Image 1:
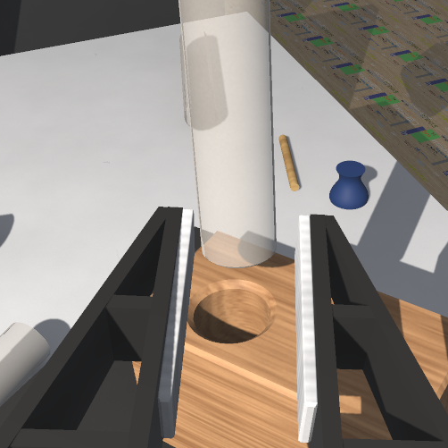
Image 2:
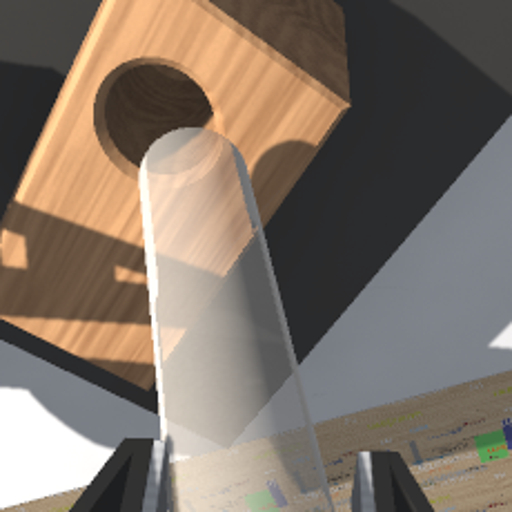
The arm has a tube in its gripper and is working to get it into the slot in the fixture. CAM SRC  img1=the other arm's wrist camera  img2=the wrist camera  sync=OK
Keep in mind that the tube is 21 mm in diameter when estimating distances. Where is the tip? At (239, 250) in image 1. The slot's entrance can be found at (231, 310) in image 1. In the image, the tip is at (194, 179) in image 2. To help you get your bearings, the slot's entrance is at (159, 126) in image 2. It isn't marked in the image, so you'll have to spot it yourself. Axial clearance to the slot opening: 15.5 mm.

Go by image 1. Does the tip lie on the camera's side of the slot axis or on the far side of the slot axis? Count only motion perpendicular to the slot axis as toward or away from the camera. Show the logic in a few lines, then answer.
Image 1: tip at (239, 250), slot at (231, 310)
Image 2: tip at (194, 179), slot at (159, 126)
Let g be the gap along the axis, d the offset away from image 1's camera, and s the offset to the right in image 1
s ≈ 3.4 mm
In image 1 it looks 16.6 mm out along the axis: 0.71 g + 0.7 d - 0.01 s = 16.6
In image 2 it looks 8.6 mm across the axis (right is positive): 0.93 d + 0.36 s = 8.6
Solving: g = 15.6 mm, d = 7.9 mm
Answer: Far side

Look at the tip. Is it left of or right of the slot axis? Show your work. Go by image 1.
Tip at (239, 250), slot at (231, 310)
Gap along the axis ≈ 15.5 mm
Pushed straight in, it lands at (241, 290)
Its miss has a component of 11.7 px right
Scale that way ≈ 3.43 px/mm
Offset = 11.7 / 3.43 = 3.4 mm
Answer: Right

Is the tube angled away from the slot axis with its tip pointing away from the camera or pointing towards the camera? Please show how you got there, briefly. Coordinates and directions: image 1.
Tip at (239, 250)
50 mm back along its center line: (228, 74)
If it were straight, that would be at (229, 88)
The difference has a component of 16.3 px away from the camera
At about 1.99 px/mm, that's 16.3 / 1.99 = 8.2 mm
Its rear end leans asin(8.2 / 50) = 9° that way, so its tip points towards the camera
Answer: Towards

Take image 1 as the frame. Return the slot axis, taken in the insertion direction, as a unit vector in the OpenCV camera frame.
[0.00, 0.73, 0.68]

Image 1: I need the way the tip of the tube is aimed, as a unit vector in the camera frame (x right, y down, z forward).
[0.01, 0.83, 0.55]

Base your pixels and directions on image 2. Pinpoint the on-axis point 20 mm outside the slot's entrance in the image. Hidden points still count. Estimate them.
(147, 174)

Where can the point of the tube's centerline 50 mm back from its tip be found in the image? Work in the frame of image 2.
(220, 334)

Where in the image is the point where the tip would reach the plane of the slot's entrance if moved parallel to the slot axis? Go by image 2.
(200, 142)
